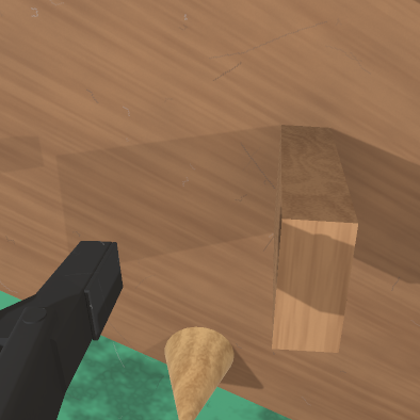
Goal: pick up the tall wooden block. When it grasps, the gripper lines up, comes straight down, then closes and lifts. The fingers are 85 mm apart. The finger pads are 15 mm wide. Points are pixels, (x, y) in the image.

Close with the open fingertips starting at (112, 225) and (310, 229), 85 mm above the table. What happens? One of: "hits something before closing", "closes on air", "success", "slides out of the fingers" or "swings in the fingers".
hits something before closing
